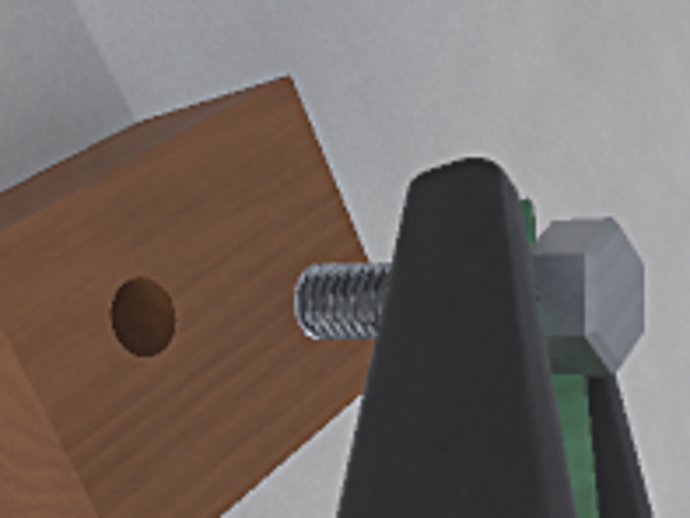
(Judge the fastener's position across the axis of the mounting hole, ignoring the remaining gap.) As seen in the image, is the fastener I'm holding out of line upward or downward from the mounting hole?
downward
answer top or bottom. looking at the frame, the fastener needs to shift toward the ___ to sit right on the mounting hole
top
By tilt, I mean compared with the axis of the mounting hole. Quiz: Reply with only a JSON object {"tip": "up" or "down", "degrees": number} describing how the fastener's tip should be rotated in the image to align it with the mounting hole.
{"tip": "down", "degrees": 6}
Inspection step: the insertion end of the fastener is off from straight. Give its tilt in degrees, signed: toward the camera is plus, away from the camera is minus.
8°
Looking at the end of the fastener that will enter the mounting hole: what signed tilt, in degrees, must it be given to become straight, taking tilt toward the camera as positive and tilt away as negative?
-8°
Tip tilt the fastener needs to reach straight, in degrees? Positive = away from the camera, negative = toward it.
+8°
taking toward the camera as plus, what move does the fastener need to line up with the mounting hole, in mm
-0.9 mm
